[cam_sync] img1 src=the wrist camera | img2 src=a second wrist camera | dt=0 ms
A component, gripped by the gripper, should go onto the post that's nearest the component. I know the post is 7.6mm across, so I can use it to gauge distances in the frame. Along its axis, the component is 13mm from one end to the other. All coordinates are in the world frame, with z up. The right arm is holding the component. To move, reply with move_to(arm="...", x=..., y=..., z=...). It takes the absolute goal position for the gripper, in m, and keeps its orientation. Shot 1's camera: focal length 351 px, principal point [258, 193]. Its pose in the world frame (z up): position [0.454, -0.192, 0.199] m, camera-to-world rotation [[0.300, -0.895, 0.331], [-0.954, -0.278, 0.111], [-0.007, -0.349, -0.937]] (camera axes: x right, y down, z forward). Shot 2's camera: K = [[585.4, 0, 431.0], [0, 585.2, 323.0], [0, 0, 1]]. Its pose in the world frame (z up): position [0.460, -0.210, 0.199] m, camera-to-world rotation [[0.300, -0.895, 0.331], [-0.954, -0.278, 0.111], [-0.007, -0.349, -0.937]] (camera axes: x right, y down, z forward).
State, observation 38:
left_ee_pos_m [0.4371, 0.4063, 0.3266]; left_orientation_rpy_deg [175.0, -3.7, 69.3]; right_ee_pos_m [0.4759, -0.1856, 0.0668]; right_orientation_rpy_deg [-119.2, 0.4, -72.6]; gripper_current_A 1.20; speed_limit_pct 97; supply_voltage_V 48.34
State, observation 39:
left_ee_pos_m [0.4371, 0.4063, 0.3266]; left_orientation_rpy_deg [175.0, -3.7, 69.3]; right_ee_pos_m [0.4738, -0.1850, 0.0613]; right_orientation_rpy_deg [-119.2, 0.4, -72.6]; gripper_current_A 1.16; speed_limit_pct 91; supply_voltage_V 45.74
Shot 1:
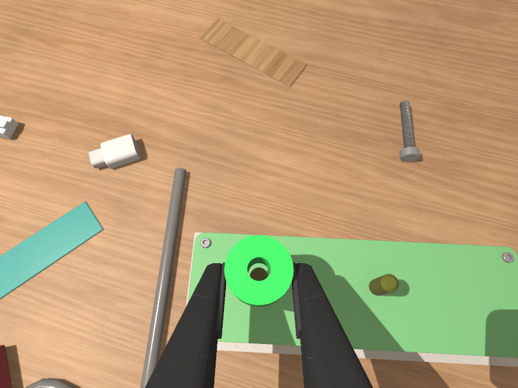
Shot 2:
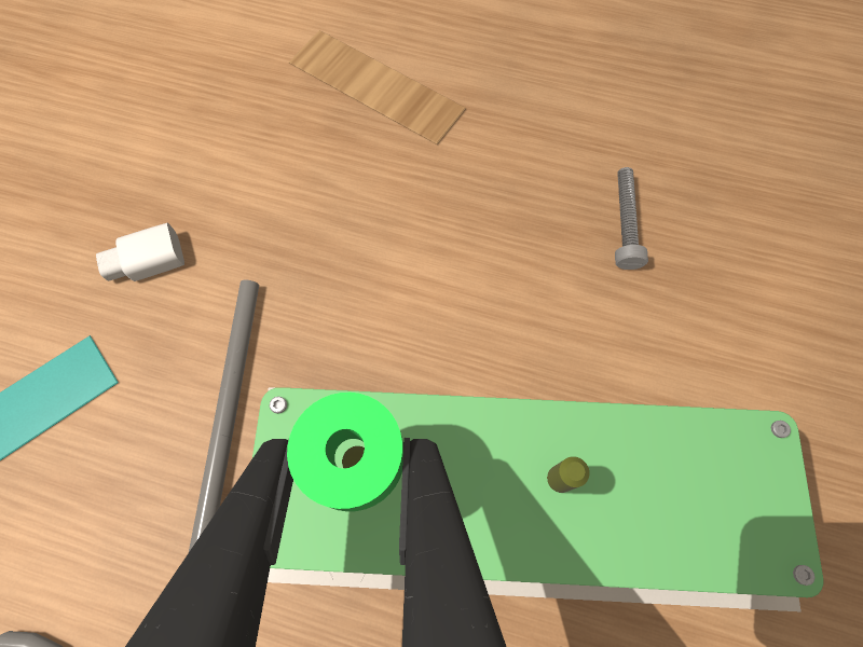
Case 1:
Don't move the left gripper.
move_to(arm="left", x=0.4371, y=0.4063, z=0.3266)
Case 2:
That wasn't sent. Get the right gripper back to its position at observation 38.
move_to(arm="right", x=0.4759, y=-0.1856, z=0.0668)
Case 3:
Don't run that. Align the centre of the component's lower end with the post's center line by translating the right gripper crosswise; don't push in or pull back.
move_to(arm="right", x=0.4739, y=-0.1848, z=0.0613)
